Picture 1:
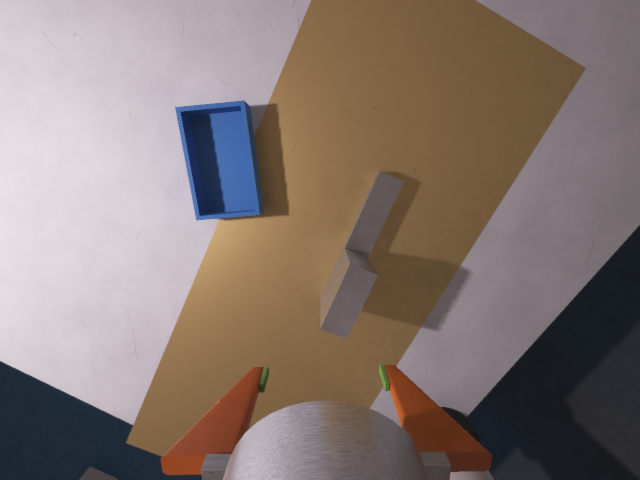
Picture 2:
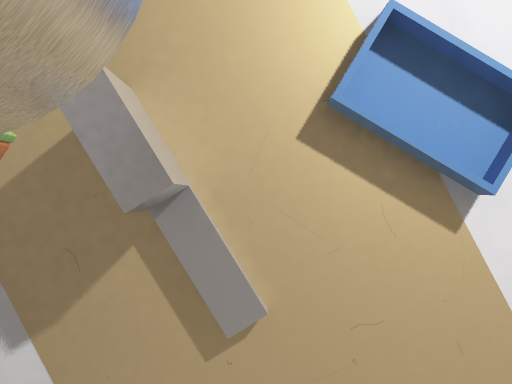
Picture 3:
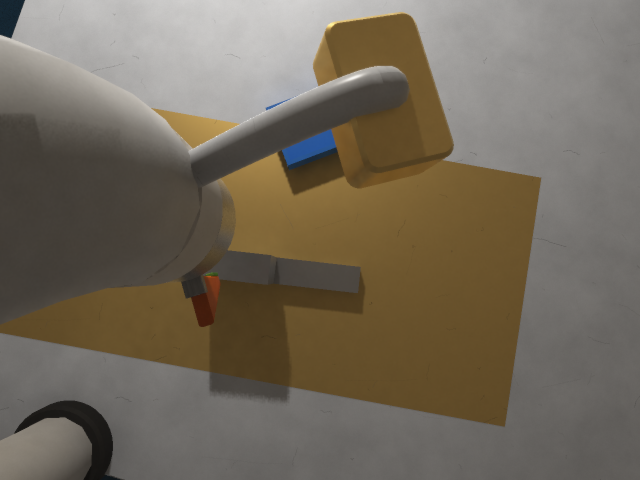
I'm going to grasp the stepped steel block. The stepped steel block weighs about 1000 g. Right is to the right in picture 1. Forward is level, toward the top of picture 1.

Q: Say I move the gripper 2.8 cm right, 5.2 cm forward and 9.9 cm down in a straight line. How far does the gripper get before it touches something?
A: All the way
